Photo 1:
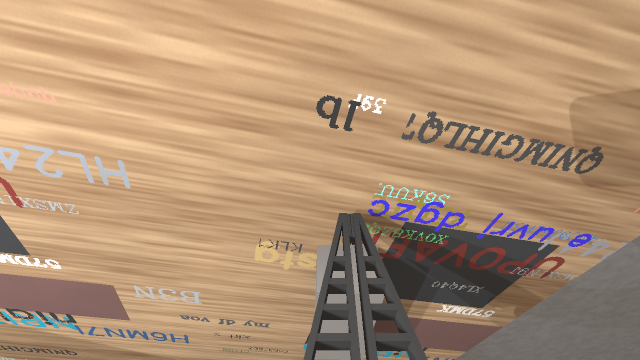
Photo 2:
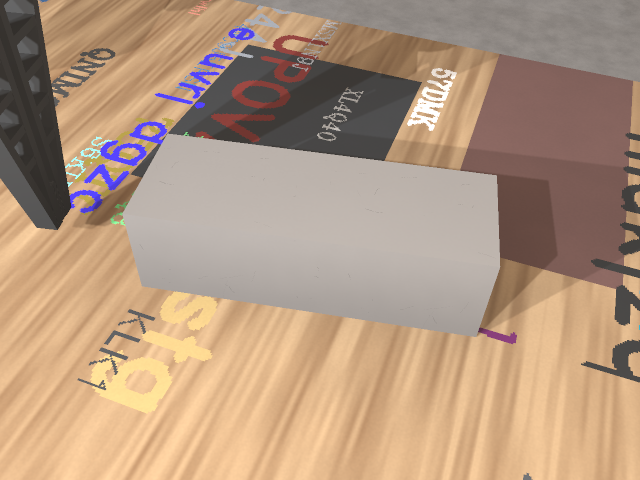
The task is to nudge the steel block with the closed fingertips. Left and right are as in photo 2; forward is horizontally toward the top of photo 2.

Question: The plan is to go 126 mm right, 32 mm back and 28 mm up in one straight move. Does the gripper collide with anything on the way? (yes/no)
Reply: yes
